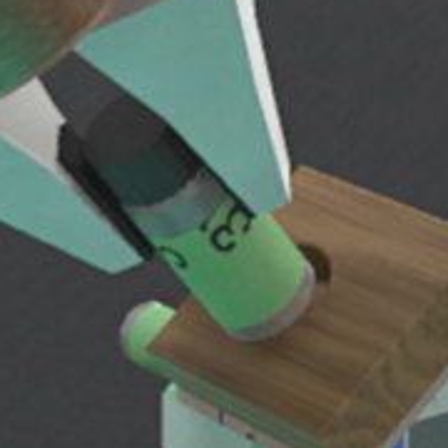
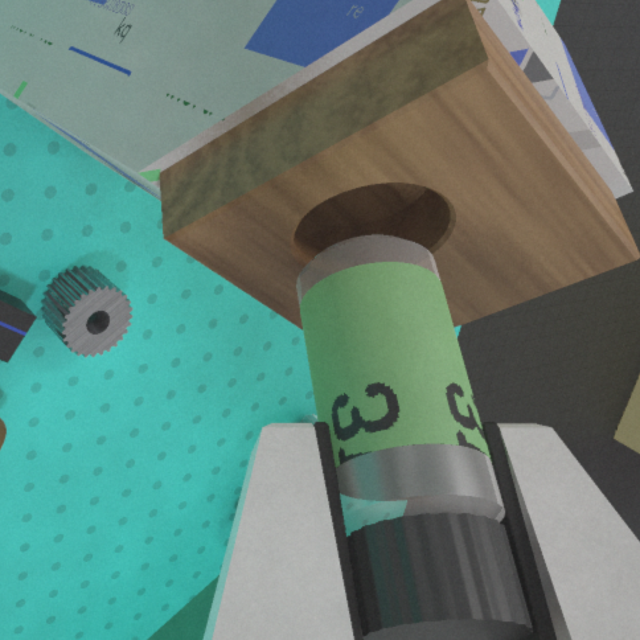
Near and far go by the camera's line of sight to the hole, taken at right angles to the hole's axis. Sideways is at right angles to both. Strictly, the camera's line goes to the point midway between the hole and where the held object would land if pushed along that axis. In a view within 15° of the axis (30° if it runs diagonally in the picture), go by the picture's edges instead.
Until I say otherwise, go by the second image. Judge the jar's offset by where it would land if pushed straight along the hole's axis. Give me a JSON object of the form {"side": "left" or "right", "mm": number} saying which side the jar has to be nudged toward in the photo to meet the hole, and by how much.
{"side": "right", "mm": 2}

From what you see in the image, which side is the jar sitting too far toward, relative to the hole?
The left

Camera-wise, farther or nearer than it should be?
Farther

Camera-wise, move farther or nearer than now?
Nearer

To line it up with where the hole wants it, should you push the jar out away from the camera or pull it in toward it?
Pull in
